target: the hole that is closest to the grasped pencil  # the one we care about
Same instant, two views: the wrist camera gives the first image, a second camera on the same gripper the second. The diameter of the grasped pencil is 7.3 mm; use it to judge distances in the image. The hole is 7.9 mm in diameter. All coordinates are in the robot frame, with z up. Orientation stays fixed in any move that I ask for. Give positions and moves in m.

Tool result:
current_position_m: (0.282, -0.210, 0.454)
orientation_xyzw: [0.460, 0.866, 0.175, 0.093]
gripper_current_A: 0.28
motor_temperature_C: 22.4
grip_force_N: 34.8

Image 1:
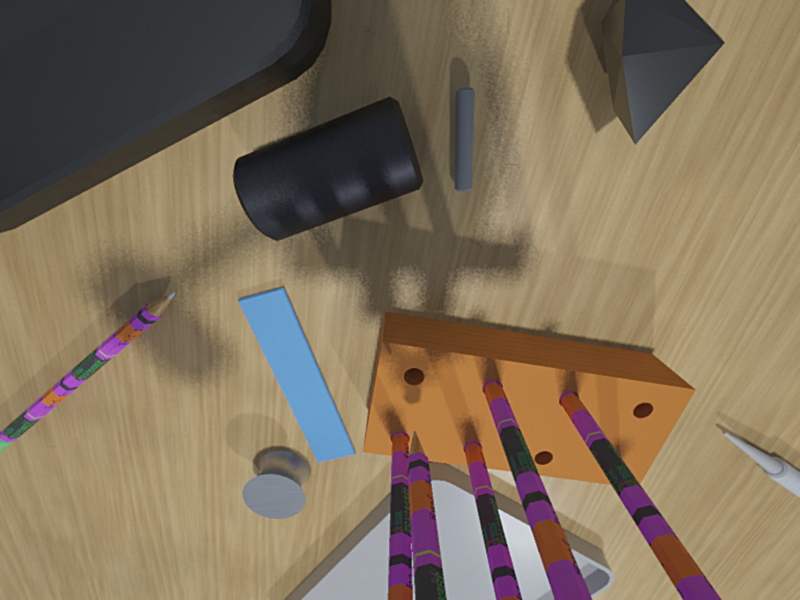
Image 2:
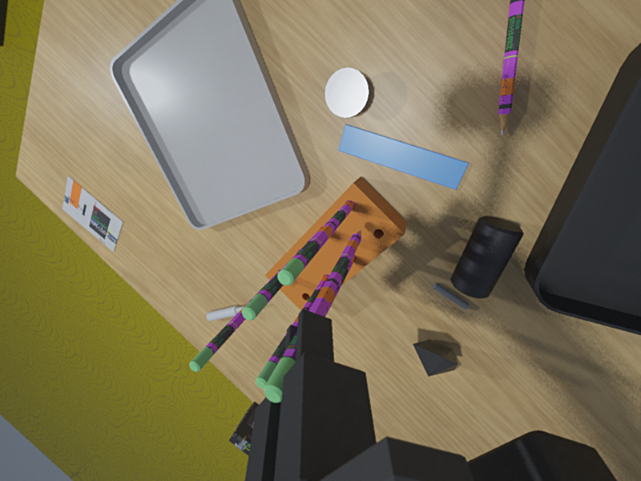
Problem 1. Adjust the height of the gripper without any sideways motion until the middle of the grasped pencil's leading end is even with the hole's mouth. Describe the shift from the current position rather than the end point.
(0.000, 0.000, -0.015)

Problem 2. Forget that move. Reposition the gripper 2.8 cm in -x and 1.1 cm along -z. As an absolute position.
(0.254, -0.210, 0.443)

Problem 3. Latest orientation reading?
[0.460, 0.866, 0.175, 0.093]
